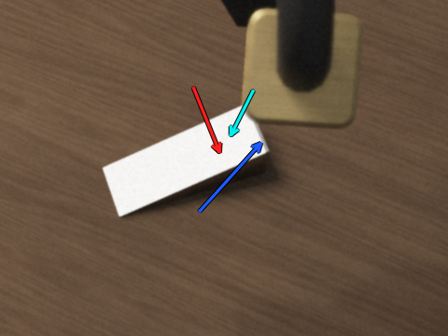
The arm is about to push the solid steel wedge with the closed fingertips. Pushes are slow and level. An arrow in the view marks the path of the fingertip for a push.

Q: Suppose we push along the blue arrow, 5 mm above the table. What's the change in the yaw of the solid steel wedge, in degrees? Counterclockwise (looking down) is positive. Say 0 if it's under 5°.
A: 21
